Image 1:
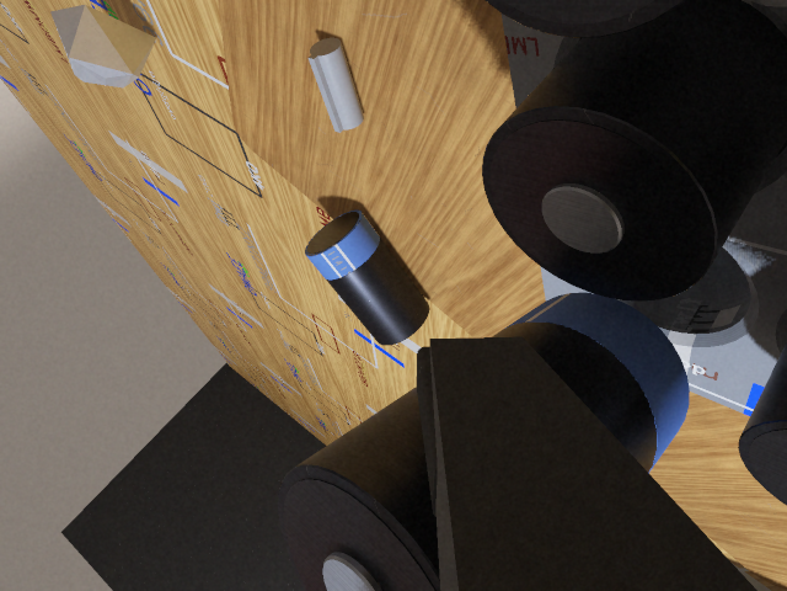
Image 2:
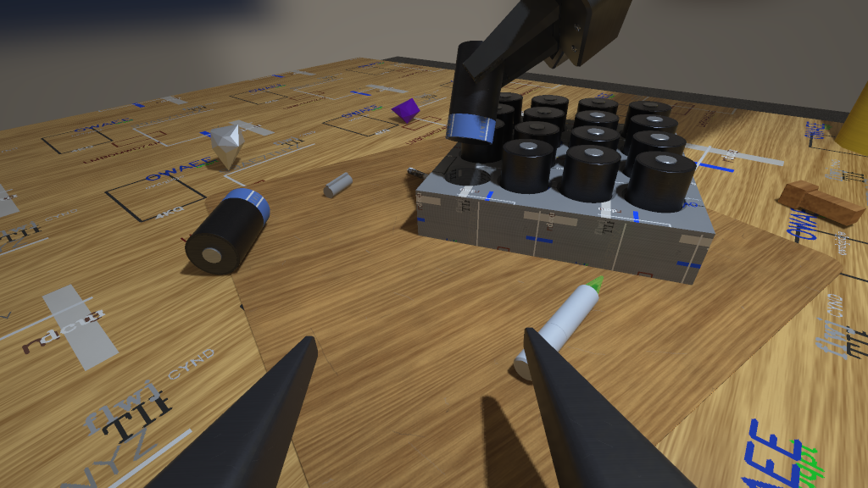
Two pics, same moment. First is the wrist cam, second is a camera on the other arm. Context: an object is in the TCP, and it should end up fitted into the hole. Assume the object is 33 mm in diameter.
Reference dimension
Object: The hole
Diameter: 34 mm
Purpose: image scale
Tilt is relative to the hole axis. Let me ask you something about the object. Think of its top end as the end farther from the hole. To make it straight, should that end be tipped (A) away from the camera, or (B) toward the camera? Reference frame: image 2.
B

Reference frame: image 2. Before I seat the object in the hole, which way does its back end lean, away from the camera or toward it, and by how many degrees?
Away from the camera, by 27 degrees.

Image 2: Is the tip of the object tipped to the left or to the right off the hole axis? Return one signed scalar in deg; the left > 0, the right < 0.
+7
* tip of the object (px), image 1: x=595, y=374
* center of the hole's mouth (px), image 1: x=653, y=283
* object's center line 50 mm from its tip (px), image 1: x=423, y=537
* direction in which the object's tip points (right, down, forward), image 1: [0.68, -0.32, 0.66]
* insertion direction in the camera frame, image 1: [0.62, -0.70, 0.36]
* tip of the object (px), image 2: x=468, y=141
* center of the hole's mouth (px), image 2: x=467, y=174
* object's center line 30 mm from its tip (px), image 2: x=475, y=97
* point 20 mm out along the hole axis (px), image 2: x=468, y=148
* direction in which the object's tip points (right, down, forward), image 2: [-0.14, 0.98, 0.14]
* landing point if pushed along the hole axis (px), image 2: x=467, y=174
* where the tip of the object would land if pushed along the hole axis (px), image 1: x=654, y=283
